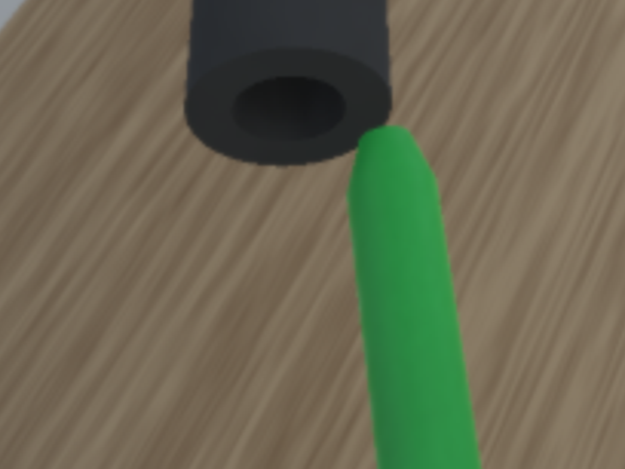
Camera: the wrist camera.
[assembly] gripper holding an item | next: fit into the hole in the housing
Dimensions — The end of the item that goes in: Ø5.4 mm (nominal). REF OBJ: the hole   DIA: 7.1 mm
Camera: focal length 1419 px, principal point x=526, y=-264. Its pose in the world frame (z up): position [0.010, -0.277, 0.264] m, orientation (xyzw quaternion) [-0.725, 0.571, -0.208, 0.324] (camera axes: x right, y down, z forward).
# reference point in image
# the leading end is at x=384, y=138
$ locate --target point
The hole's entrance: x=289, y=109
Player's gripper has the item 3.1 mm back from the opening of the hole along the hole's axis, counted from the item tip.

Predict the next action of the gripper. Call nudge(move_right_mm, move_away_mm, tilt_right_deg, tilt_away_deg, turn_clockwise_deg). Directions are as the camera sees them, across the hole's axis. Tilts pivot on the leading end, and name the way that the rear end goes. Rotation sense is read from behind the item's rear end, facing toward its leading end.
nudge(-5.9, 1.1, -5, -7, 0)
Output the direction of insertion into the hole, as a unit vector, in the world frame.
[0.93, 0.37, -0.05]
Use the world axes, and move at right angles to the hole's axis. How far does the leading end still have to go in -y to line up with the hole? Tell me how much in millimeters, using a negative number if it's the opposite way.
-5.5
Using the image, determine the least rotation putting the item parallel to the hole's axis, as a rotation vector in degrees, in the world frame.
[-3, 7, -4]
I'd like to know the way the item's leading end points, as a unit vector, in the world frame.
[0.90, 0.43, 0.09]
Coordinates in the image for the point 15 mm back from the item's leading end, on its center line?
x=419, y=392
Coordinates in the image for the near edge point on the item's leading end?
x=385, y=126
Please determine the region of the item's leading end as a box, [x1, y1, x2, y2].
[359, 125, 410, 150]
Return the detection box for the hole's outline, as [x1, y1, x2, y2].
[231, 75, 346, 141]
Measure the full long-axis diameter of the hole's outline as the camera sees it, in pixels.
115 px
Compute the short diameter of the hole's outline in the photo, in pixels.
65 px
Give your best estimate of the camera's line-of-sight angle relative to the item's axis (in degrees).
64 degrees
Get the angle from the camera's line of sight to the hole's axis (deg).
56 degrees
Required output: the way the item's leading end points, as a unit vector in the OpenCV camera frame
[-0.19, -0.74, 0.64]
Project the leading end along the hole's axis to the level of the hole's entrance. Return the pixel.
x=382, y=94
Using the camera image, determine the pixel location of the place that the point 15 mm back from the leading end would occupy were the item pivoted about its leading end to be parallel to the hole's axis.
x=396, y=382
